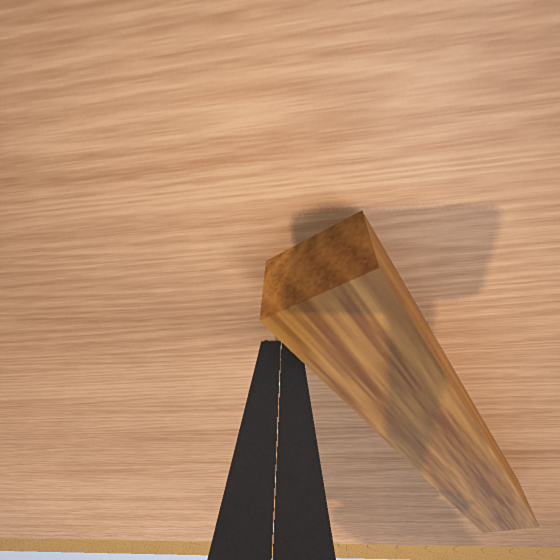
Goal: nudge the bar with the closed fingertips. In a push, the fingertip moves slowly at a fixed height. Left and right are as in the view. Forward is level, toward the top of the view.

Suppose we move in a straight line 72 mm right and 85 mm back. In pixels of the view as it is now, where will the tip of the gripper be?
(431, 465)

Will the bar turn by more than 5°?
No

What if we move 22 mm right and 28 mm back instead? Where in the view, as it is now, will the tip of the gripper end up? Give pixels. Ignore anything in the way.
(341, 401)

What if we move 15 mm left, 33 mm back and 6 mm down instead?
(243, 389)

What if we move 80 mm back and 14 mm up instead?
(279, 490)
